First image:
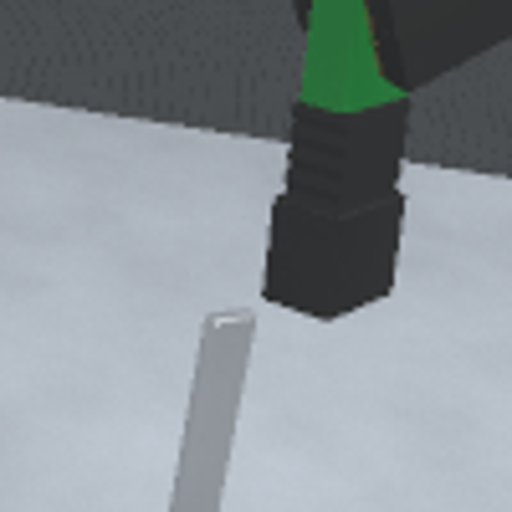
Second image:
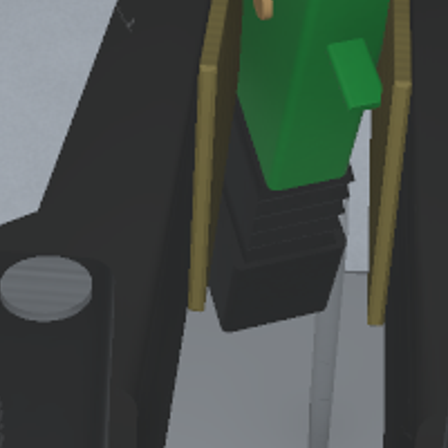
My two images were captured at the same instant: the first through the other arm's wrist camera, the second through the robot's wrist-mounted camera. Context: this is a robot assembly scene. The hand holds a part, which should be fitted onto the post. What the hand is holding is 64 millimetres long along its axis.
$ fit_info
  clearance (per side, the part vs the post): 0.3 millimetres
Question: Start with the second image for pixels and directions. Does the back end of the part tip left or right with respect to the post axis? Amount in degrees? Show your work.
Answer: Lower end at x=253, y=250
30 mm back along its center line: x=286, y=95
If it were straight, that would be at x=252, y=95
The difference has a component of 34.6 px right
At about 11.42 px/mm, that's 34.6 / 11.42 = 3.0 mm
Its back end leans asin(3.0 / 30) = 6° that way, so its lower end points left
Answer: right, 6°

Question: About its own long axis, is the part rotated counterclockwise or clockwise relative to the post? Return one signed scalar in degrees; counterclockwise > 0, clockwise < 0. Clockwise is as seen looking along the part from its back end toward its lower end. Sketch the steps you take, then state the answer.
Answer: Across its lower end, its midline runs from x=200, y=262 to x=304, y=239
Matched to the post, that would run from x=198, y=246 to x=306, y=255
So it's rolled about 19° counterclockwise
Answer: 19

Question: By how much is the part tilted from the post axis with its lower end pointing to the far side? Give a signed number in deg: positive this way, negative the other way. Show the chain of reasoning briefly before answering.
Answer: If it were straight, the part would be seen about 27° from end-on
It's seen about 27° from end-on
Its back end leans 27 - 27 = 0°
Answer: 0

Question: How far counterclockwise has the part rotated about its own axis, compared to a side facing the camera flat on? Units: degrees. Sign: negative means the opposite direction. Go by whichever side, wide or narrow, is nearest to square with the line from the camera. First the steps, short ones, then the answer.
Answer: Across its lower end, its midline runs from x=200, y=262 to x=304, y=239
Square to the camera, that would run from x=200, y=239 to x=306, y=262
So it's rolled about 27° counterclockwise
Answer: 27

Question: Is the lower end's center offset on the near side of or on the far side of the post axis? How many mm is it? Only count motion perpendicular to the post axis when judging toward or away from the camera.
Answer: near side, 8.9 mm
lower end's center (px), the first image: x=327, y=296
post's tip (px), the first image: x=231, y=313
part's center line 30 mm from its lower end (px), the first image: x=356, y=80
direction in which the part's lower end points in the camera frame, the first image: [-0.10, 0.91, 0.41]
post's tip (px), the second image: x=336, y=203
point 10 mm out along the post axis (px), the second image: x=339, y=156
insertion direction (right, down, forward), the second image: [-0.03, 0.56, 0.83]
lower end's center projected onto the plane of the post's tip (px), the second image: x=253, y=275
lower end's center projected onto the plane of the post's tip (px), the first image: x=319, y=333
